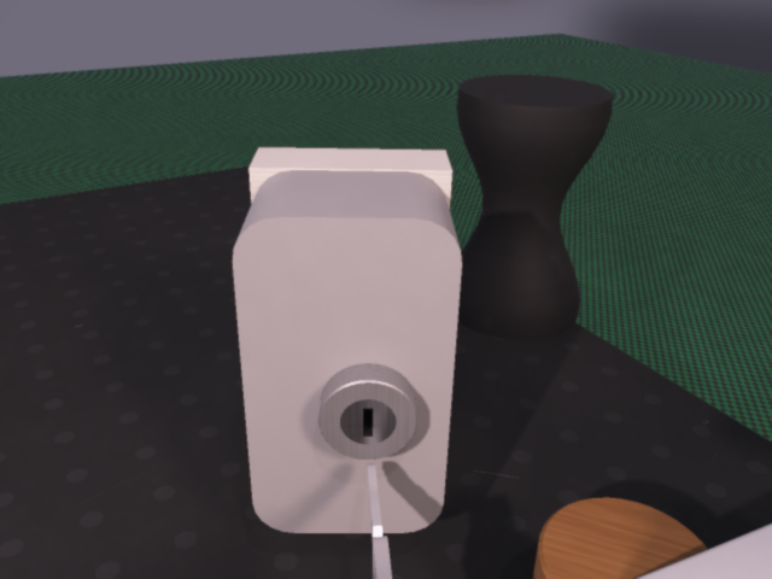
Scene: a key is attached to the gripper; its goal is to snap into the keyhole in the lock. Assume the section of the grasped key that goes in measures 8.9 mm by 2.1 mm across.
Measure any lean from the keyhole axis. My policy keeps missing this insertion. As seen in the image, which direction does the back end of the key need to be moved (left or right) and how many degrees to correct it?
Left, 4 degrees

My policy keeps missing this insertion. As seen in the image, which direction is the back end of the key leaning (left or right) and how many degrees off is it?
Right, 4 degrees

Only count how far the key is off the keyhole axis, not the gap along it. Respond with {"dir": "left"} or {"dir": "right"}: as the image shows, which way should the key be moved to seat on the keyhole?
{"dir": "left"}

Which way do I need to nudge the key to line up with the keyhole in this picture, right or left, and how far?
Left, 1 mm

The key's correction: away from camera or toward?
Toward the camera.
